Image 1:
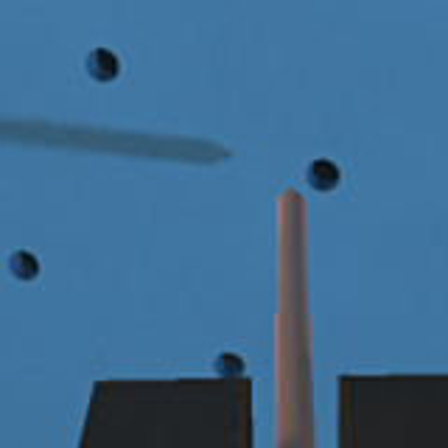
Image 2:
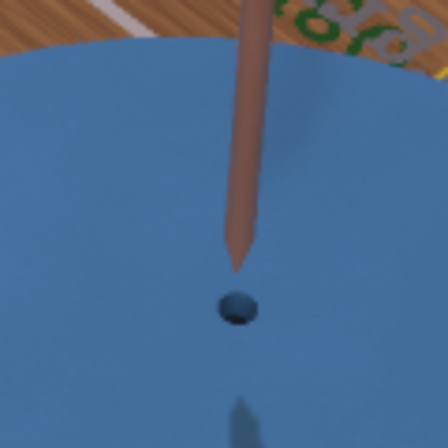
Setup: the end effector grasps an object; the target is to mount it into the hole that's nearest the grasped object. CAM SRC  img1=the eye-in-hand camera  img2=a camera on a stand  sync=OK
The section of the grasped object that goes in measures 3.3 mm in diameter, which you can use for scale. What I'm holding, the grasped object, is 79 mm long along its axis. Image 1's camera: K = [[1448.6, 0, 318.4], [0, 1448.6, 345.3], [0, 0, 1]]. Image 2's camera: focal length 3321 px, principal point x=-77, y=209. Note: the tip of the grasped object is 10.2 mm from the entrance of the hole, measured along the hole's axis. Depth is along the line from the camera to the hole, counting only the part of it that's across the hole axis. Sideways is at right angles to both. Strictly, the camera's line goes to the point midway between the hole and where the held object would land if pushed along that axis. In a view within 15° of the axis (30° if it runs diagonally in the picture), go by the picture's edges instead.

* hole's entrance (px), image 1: x=322, y=175
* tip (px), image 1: x=290, y=189
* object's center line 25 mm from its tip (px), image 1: x=292, y=269
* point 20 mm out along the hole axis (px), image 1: x=295, y=230
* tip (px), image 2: x=236, y=271
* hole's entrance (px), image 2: x=237, y=308
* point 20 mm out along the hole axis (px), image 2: x=254, y=197
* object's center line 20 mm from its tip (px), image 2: x=247, y=129
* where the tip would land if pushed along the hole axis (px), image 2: x=228, y=326
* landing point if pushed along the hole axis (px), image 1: x=305, y=163
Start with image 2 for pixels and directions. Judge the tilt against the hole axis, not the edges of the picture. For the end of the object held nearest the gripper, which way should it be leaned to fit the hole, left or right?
right
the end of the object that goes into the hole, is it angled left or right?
right
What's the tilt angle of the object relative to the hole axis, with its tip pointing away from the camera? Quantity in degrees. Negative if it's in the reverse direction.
-11
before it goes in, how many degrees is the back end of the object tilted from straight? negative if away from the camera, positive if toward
-11°
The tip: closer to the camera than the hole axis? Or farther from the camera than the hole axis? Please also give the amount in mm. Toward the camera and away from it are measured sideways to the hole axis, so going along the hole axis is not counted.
2.7 mm closer
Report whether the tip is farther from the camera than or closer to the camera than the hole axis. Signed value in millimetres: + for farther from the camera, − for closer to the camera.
-2.7
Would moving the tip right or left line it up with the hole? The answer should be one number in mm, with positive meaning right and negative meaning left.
0.8
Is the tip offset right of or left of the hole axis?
left
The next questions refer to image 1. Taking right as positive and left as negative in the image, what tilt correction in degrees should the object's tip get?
10°
